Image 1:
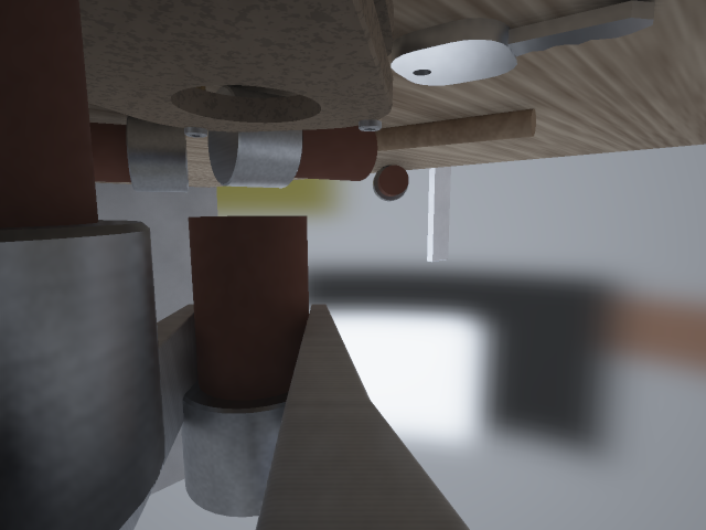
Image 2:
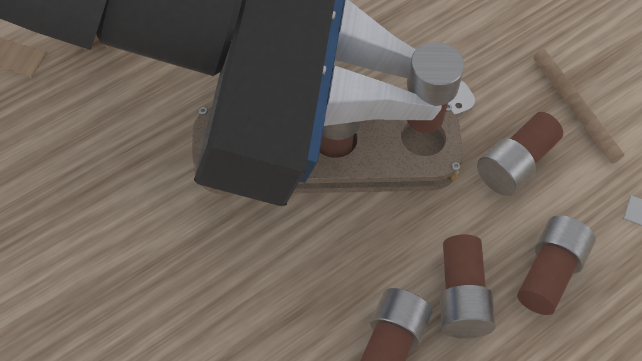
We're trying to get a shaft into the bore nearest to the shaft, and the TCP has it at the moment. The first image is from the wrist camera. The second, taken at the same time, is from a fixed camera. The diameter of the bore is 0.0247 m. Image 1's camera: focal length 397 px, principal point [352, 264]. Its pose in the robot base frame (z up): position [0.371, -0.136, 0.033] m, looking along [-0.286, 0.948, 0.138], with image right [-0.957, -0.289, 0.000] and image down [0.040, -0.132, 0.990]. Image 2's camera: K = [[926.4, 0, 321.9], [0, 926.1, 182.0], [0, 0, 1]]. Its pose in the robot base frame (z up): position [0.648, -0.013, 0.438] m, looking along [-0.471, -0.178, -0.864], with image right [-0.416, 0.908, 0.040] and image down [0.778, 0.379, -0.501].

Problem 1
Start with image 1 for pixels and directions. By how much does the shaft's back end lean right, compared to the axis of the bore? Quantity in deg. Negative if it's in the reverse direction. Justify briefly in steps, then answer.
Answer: Tip at [249, 216]
30 mm back along its center line: [256, 381]
If it were straight, that would be at [255, 381]
The difference has a component of 0.9 px right
At about 5.62 px/mm, that's 0.9 / 5.62 = 0.2 mm
Its back end leans asin(0.2 / 30) = 0° that way
=> 0
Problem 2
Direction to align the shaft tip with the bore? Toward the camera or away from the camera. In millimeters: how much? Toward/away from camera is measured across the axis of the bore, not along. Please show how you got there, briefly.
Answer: Image 1: tip at [249, 216], bore at [249, 107]
Image 2: tip at [424, 117], bore at [423, 136]
Let g be the gap along the axis, d the offset away from image 1's camera, and s the offset to the right in image 1
s ≈ -0.6 mm
In image 1 it looks 17.7 mm out along the axis: 0.97 g + 0.23 d = 17.7
In image 2 it looks -1.8 mm across the axis (right is positive): 0.99 d + 0.13 s = -1.8
Solving: g = 18.7 mm, d = -1.7 mm
=> away, 1.7 mm
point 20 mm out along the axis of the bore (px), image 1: [253, 224]
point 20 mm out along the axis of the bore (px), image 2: [428, 116]
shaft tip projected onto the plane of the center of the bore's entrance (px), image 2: [420, 136]
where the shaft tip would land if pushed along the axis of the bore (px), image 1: [245, 104]
